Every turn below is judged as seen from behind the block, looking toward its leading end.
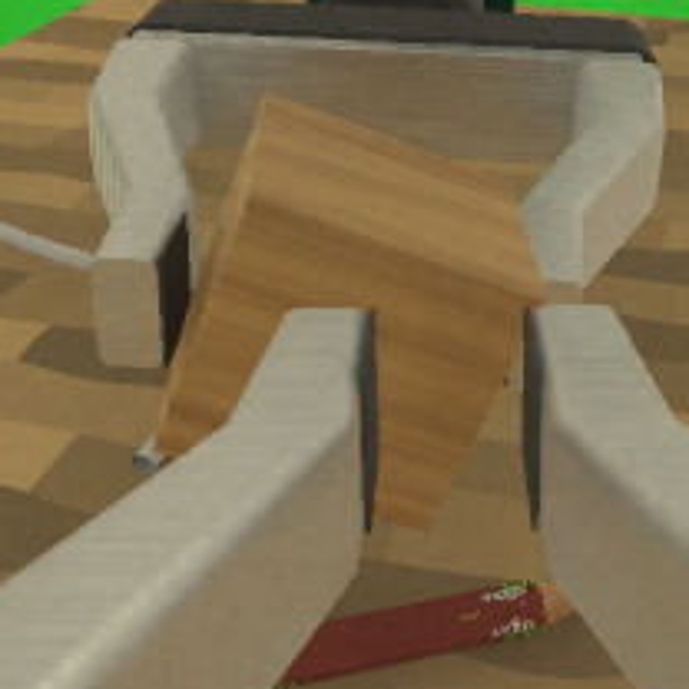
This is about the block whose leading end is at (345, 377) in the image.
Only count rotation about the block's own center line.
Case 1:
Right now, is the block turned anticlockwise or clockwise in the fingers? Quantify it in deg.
Anticlockwise, 21°
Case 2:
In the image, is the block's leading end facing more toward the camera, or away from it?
Toward
